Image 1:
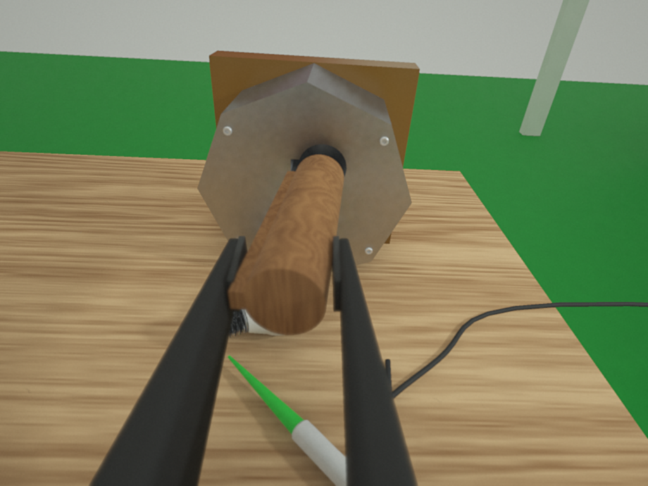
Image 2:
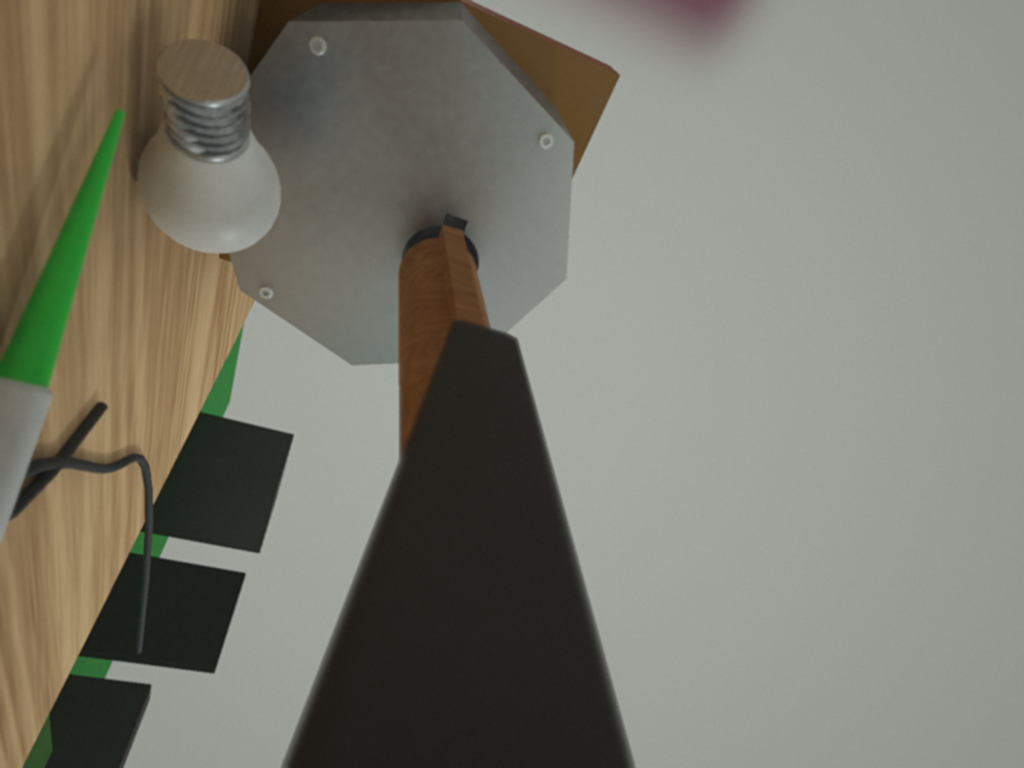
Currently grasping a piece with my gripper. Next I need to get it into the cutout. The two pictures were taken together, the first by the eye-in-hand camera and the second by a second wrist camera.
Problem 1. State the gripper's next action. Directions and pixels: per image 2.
Swing the piece's rear end 4.1° left, pivoting on its leading end. Turn it 2.8° clockwise, as seen from its rear end. Move the piece 0.6 mm right and 1.0 mm away from the camera. Then push it straight in.
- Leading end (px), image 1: (319,178)
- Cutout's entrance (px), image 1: (322,167)
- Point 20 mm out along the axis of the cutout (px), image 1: (320,183)
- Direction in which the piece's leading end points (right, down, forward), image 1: [0.09, -0.51, 0.86]
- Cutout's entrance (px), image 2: (440,262)
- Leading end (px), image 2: (438,275)
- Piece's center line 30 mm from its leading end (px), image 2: (443,319)
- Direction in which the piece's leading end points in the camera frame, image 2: [-0.15, -0.57, 0.81]
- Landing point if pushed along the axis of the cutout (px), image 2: (438,259)
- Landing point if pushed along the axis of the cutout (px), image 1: (320,169)
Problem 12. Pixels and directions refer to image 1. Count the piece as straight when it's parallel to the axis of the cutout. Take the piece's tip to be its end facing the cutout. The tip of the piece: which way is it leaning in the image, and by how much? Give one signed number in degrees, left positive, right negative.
-3.1°
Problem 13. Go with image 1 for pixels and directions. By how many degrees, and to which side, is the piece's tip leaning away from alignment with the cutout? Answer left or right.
3.1 degrees, right
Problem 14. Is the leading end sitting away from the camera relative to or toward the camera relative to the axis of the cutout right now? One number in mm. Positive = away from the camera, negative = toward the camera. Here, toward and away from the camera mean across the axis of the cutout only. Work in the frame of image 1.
+0.9
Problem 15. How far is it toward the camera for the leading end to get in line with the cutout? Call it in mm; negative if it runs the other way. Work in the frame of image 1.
+0.9
